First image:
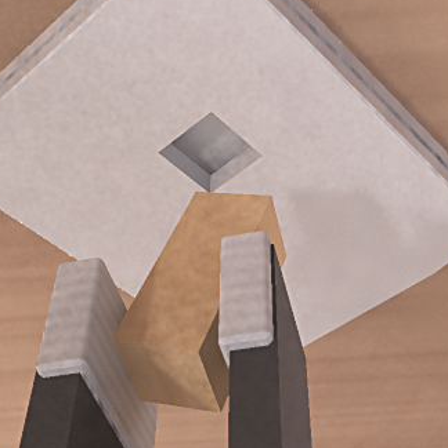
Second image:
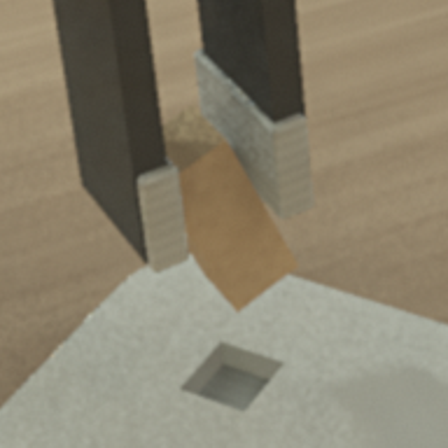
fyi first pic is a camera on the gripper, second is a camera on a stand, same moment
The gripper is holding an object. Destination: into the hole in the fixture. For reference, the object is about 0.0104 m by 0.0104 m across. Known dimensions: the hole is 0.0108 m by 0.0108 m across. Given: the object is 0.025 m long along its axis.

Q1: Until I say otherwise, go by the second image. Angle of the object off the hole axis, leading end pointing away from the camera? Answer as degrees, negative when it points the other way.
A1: 5

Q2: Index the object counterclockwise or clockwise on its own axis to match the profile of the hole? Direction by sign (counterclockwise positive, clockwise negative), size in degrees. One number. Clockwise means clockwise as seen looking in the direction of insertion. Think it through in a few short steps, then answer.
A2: Across its leading end, its midline runs from (220,293) to (281,247)
Matched to the hole, that would run from (233,300) to (268,241)
So it's rolled about 30° clockwise
So: 30

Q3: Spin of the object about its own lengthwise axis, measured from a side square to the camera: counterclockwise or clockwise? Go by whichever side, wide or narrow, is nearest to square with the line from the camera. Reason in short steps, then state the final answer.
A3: Across its leading end, its midline runs from (220,293) to (281,247)
Square to the camera, that would run from (218,290) to (283,249)
So it's rolled about 8° counterclockwise
So: Counterclockwise

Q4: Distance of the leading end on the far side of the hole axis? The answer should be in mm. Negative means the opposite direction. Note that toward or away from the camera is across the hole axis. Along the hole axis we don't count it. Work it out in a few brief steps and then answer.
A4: The second image: leading end at (251,270), hole at (232,375)
The first image: leading end at (241,224), hole at (210,154)
Let g be the gap along the axis, d the offset away from the second image's camera, and s the offset to the right in the second image
s ≈ 4.2 mm
In the second image it looks 13.7 mm out along the axis: 0.74 g + 0.67 d - 0.01 s = 13.7
In the first image it looks 8.9 mm out along the axis: 0.62 g - 0.78 d + 0.1 s = 8.9
Solving: g = 16.5 mm, d = 2.3 mm
So: 2.3

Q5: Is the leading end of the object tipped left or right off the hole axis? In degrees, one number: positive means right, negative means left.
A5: 18
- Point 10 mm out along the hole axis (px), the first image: (208,199)
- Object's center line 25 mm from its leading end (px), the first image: (168,374)
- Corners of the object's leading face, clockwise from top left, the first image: (195,191), (271,195), (286,256), (214,250)
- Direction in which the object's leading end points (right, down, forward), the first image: [0.30, -0.66, 0.69]
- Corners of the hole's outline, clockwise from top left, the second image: (220,341), (284,362), (244,412), (179,389)
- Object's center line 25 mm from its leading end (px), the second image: (177,147)
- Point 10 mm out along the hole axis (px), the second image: (225,321)
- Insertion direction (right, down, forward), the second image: [0.04, 0.87, 0.48]
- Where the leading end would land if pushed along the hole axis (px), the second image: (260,360)
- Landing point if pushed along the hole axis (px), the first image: (241,146)

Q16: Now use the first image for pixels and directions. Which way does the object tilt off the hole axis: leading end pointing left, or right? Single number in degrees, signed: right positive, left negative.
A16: 19

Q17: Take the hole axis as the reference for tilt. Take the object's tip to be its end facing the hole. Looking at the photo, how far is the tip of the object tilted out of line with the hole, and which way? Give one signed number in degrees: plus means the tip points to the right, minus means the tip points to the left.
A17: 19°
